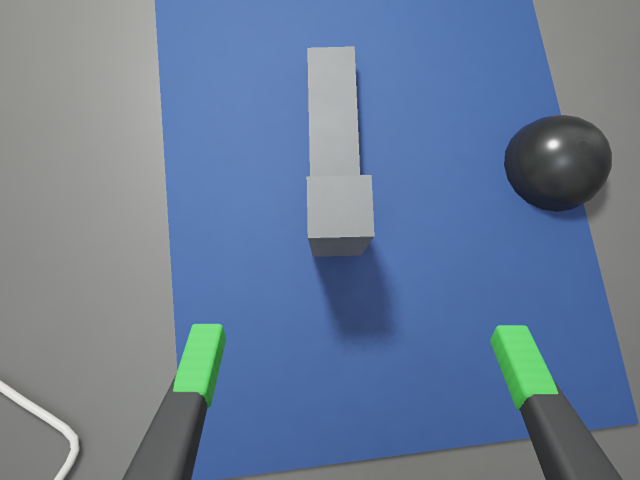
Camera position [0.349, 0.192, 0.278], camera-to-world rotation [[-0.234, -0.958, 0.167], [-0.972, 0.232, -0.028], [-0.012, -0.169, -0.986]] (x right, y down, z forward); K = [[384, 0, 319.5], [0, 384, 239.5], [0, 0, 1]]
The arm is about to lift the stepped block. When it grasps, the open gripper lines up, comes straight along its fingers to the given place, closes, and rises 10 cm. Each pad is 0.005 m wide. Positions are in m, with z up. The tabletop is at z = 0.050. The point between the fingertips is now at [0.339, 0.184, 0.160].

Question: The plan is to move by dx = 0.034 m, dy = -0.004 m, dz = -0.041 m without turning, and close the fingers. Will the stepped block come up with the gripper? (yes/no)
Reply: no

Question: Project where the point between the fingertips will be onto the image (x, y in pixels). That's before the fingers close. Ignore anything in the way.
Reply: [339, 243]

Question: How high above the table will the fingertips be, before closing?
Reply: 0.069 m

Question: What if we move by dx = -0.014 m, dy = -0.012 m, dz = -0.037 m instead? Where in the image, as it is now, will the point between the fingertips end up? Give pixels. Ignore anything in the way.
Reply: [387, 355]

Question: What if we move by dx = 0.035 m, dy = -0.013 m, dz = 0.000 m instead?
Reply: [369, 213]

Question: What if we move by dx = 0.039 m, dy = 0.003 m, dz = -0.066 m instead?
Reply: [320, 244]

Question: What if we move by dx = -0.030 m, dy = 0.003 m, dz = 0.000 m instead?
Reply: [375, 439]

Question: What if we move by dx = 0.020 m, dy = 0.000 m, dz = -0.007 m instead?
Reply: [339, 269]

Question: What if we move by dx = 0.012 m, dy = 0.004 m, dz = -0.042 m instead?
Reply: [332, 297]

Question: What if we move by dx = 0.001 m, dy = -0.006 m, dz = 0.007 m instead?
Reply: [379, 325]
